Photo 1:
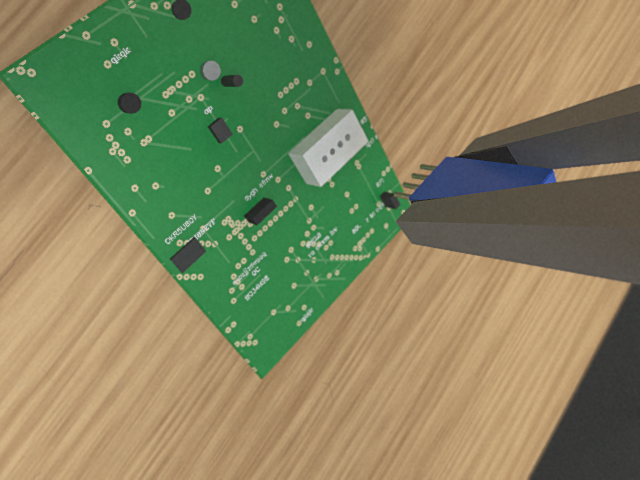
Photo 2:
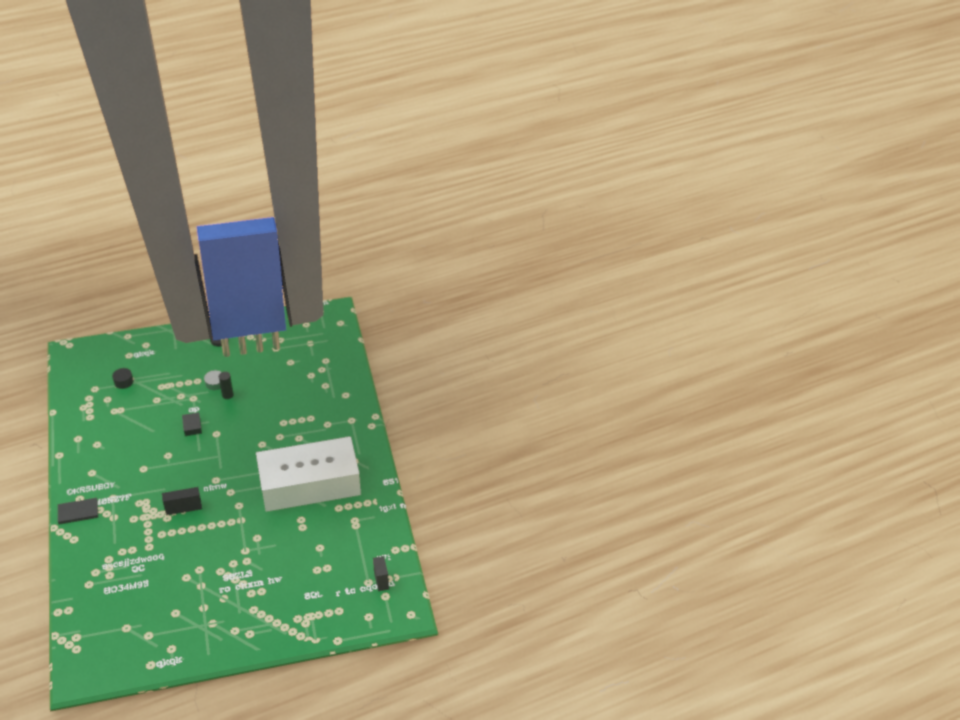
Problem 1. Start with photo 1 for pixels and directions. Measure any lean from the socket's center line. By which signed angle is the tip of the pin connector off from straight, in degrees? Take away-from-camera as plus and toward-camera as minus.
-2.1°

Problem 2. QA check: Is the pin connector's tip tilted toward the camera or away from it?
The tip is tilted 2.1° toward the camera.

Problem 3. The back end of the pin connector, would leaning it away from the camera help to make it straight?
No

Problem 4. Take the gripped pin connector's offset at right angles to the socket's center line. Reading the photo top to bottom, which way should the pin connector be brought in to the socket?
Toward the top

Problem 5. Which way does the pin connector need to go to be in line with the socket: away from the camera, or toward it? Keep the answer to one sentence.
It needs to go away from the camera.

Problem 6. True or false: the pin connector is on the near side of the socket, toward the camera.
True
